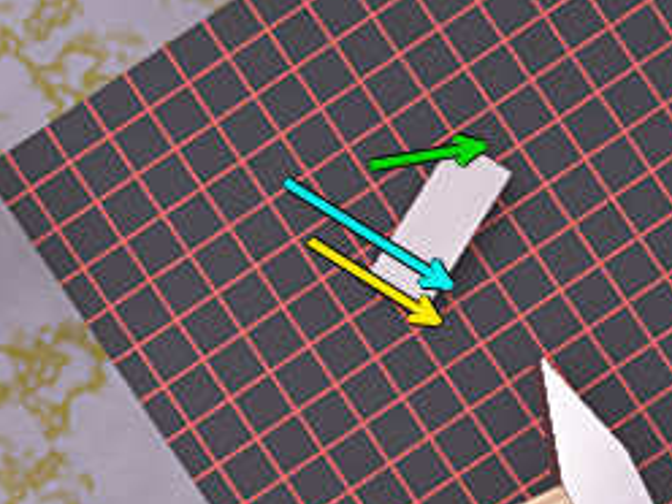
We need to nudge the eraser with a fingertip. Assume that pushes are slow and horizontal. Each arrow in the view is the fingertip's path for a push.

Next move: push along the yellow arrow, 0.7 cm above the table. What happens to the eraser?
It slides, and turns counterclockwise by about 40° (seen from above).

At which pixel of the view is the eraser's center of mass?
(437, 228)

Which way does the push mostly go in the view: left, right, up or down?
right

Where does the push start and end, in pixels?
From (312, 242) to (436, 320)
